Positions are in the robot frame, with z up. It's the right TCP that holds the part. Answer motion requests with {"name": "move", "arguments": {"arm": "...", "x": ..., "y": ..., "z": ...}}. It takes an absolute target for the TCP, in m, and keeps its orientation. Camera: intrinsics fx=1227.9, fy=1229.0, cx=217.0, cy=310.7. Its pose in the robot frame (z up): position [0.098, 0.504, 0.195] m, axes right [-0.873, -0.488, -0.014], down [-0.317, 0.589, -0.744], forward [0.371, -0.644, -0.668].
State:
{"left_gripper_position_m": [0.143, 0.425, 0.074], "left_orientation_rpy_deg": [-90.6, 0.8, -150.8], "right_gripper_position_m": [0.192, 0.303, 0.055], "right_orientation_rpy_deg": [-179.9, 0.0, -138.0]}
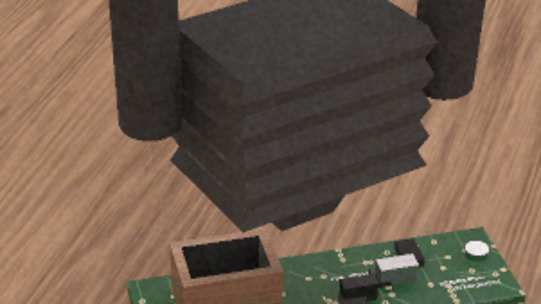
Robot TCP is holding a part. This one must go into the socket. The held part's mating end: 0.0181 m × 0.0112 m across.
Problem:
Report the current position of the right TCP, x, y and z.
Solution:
[0.192, 0.303, 0.055]
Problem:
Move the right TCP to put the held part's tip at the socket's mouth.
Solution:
{"name": "move", "arguments": {"arm": "right", "x": 0.204, "y": 0.314, "z": 0.046}}
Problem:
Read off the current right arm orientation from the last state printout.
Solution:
[-179.9, 0.0, -138.0]
